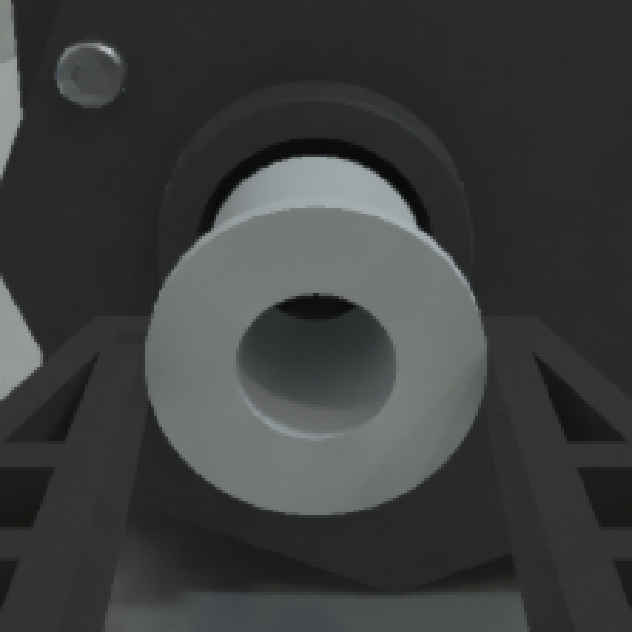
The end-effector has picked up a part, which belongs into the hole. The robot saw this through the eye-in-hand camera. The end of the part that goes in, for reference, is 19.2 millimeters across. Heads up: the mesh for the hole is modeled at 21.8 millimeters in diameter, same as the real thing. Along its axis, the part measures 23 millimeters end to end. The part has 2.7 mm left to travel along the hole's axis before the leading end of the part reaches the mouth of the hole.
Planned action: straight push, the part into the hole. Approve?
Yes. It's lined up and straight, so slide it straight in.
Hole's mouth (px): (314, 252)
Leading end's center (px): (314, 258)
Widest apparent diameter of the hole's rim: 237 px
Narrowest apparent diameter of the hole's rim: 220 px
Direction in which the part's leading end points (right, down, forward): [0.00, -0.39, 0.92]
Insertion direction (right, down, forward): [0.00, -0.39, 0.92]
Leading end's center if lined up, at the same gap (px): (315, 263)
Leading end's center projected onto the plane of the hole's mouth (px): (314, 247)
